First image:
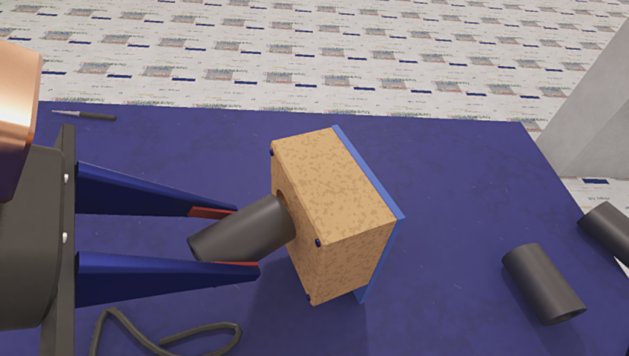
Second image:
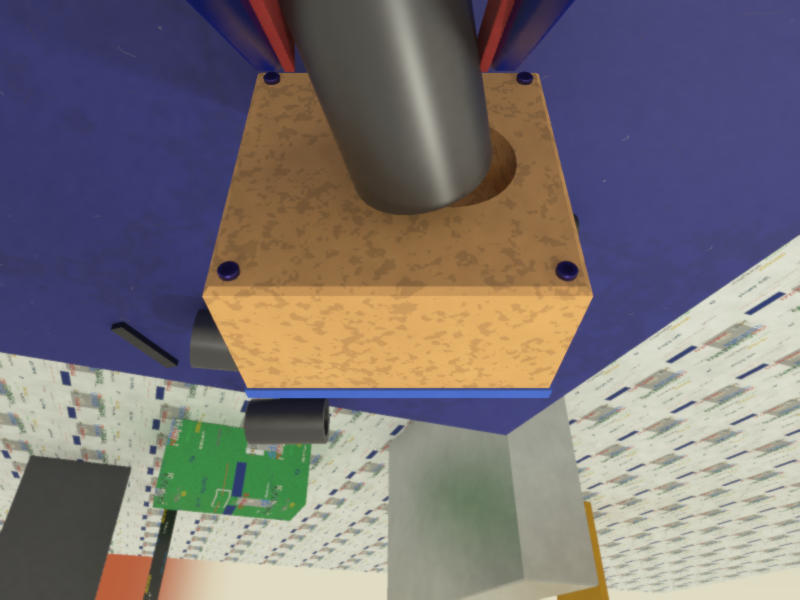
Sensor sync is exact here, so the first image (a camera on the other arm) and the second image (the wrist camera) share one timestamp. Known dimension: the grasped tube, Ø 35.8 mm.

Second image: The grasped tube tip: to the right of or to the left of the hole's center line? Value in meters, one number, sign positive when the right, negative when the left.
-0.0071
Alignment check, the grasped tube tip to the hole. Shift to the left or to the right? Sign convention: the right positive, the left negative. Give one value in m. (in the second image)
0.0071
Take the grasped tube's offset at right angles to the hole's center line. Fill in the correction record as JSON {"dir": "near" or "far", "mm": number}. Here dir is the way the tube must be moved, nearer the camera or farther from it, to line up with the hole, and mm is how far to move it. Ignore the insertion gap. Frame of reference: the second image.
{"dir": "far", "mm": 8.9}
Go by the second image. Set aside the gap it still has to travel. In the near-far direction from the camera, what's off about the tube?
It's too near the camera.
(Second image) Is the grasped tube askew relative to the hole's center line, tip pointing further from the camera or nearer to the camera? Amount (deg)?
0°
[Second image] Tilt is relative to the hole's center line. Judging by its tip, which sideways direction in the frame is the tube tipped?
Right
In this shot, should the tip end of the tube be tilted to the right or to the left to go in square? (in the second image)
It should be tilted to the left.
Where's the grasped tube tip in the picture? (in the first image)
(281, 216)
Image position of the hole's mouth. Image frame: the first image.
(284, 212)
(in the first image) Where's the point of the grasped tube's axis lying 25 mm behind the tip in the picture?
(249, 234)
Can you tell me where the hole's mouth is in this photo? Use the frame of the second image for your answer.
(449, 158)
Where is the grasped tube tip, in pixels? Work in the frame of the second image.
(421, 163)
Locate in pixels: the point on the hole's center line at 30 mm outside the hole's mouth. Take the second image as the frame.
(458, 54)
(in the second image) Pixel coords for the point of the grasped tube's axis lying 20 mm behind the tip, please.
(402, 94)
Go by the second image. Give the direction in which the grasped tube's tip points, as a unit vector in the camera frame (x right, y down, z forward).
[0.24, 0.58, 0.78]
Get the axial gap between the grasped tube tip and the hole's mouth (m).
0.0057
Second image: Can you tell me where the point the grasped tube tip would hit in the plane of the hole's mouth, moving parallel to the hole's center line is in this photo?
(420, 180)
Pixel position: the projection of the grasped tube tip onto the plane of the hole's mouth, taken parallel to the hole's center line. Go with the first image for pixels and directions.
(288, 214)
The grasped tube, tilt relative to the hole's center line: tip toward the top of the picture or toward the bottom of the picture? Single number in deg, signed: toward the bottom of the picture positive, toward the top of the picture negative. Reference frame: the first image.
-12
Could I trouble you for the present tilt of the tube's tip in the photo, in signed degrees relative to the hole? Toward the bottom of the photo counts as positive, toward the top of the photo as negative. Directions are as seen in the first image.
-12°
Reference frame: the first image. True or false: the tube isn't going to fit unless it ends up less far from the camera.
False
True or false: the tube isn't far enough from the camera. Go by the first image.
True
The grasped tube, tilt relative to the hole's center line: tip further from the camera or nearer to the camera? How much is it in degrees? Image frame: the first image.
7° further
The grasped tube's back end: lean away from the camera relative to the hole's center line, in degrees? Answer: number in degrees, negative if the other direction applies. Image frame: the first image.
-7
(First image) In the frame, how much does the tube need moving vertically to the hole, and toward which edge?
1.9 mm, toward the top edge
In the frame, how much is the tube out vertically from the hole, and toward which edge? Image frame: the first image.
1.9 mm, toward the bottom edge
